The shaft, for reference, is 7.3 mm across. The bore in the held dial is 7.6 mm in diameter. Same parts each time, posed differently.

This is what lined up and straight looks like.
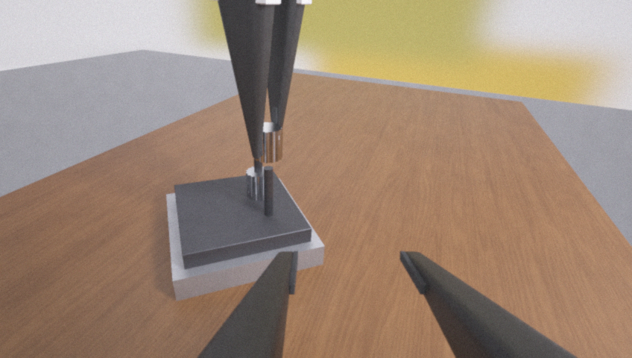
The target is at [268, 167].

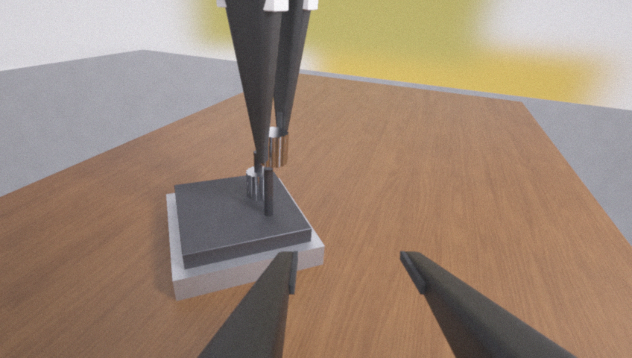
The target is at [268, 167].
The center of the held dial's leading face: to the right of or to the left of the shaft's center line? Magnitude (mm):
Right, 3.6 mm
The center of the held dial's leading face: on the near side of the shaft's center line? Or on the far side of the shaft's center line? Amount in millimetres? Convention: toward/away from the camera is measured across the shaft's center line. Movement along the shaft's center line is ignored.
Near side, 1.3 mm
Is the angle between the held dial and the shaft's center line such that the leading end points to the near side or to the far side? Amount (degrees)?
Far side, 1°
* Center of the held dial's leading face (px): [273, 161]
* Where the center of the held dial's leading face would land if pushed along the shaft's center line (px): [273, 168]
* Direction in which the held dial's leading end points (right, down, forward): [-0.08, 0.87, 0.48]

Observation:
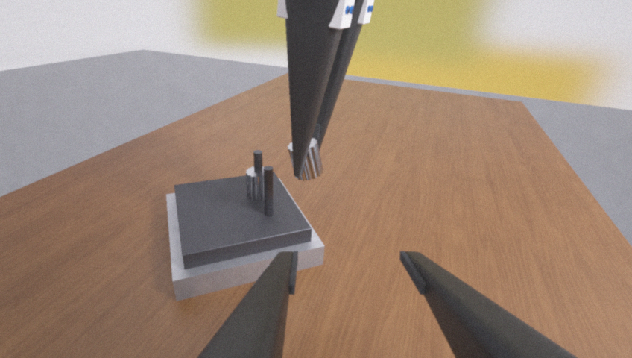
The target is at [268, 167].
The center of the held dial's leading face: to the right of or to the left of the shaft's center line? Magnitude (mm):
Right, 30.0 mm
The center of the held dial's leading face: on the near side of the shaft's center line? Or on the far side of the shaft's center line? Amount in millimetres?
Near side, 12.1 mm
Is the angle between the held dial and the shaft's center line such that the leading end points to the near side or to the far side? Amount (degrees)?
Far side, 2°
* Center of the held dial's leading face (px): [309, 173]
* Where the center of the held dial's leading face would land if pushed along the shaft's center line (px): [308, 176]
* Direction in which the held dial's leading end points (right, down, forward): [0.20, 0.84, 0.50]

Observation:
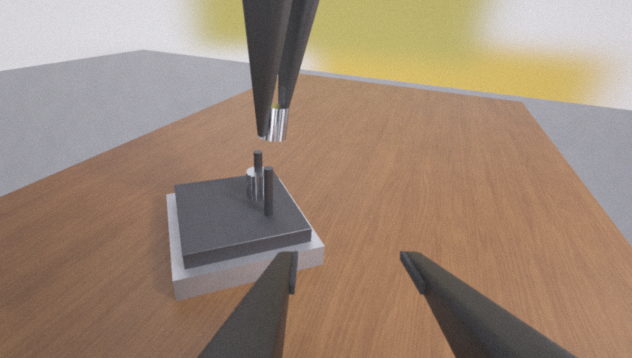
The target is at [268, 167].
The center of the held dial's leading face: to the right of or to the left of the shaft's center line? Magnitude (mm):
Right, 2.6 mm
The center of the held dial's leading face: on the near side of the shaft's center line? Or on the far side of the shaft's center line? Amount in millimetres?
Far side, 5.5 mm
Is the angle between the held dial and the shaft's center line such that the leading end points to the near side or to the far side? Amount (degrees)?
Near side, 5°
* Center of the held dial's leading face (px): [271, 137]
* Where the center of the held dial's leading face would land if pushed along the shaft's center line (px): [271, 164]
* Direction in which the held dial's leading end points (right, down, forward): [-0.14, 0.92, 0.38]

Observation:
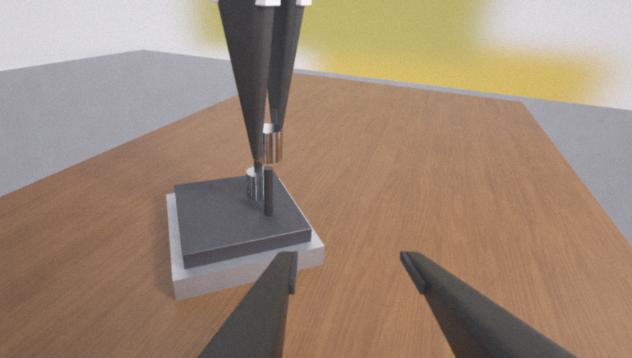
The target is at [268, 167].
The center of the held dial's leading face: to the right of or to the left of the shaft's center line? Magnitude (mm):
0.0 mm
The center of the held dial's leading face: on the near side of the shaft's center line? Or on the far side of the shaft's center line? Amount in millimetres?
0.0 mm
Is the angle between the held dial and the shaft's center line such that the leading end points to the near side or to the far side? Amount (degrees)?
0°
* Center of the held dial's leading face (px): [268, 158]
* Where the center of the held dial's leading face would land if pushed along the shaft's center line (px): [268, 167]
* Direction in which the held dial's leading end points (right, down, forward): [-0.05, 0.88, 0.47]
